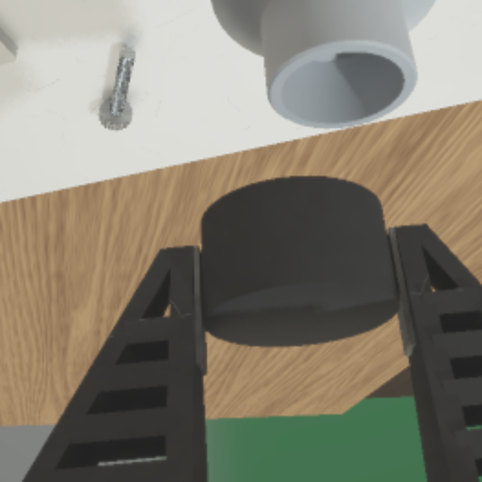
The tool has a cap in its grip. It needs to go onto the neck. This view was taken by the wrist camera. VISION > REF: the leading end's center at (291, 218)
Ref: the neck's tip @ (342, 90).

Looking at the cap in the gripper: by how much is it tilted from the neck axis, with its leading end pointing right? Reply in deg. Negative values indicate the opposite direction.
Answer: 0.0
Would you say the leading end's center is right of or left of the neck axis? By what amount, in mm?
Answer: 9.4 mm left
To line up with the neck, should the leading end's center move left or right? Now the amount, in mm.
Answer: 9.4 mm right
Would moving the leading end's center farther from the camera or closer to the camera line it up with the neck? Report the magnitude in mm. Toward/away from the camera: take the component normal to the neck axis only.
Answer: 16.0 mm closer
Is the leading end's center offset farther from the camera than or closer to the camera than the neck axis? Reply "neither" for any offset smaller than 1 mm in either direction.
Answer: farther
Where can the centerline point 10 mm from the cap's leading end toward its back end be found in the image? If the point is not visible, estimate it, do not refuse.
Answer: (298, 284)
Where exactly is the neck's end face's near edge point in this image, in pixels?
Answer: (339, 45)
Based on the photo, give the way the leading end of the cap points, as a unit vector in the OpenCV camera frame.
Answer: [-0.08, -0.83, 0.56]
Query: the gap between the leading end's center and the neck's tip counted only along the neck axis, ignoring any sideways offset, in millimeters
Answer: 10.2
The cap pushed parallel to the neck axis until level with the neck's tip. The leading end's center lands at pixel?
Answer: (285, 156)
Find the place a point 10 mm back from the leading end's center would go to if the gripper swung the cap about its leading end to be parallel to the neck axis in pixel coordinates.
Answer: (298, 284)
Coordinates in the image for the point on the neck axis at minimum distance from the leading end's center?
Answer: (353, 156)
